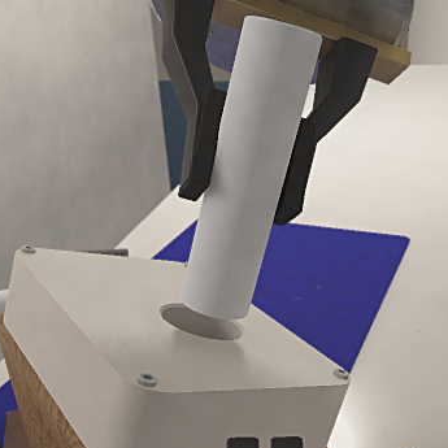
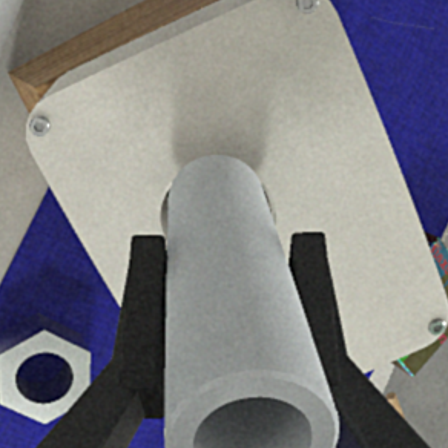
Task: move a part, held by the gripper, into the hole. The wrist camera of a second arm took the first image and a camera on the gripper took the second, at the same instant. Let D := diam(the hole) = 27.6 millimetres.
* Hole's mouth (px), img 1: [202, 320]
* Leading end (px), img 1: [214, 305]
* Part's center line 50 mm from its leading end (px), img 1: [254, 146]
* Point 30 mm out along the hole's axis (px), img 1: [226, 234]
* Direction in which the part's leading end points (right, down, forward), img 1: [-0.24, 0.91, 0.33]
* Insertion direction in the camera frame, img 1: [-0.27, 0.91, 0.30]
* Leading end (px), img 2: [216, 200]
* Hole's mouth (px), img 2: [216, 219]
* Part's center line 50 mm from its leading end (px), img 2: [233, 311]
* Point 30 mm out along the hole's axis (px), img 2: [219, 279]
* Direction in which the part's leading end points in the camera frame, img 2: [-0.04, -0.23, 0.97]
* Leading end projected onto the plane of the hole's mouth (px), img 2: [215, 185]
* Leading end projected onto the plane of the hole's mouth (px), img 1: [206, 331]
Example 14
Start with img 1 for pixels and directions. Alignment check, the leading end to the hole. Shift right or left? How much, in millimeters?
Left, 2.1 mm
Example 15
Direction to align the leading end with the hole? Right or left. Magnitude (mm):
Left, 2.1 mm
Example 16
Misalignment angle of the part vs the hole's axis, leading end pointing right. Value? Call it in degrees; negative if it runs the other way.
2
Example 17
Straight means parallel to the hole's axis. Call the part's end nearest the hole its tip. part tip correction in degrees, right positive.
-2
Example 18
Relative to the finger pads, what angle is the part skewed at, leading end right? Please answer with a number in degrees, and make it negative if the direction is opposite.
4
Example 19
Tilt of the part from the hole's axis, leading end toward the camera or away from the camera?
Away
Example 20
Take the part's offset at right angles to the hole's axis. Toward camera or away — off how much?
8.8 mm toward the camera.
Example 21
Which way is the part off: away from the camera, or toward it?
toward
